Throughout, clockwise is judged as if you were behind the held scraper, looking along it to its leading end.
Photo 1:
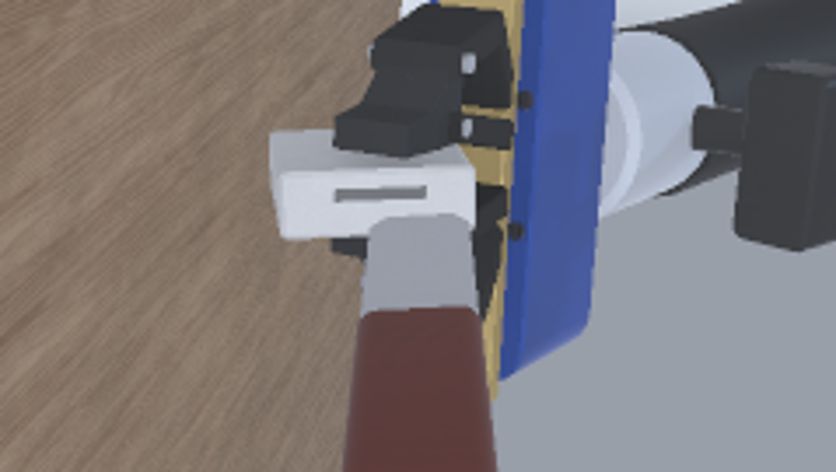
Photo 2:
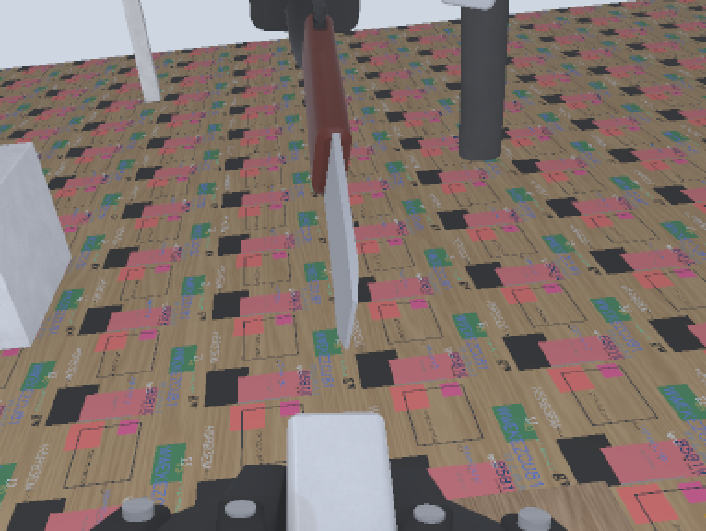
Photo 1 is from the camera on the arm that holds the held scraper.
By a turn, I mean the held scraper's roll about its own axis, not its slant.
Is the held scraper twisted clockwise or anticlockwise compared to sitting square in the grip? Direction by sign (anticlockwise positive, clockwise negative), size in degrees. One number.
3
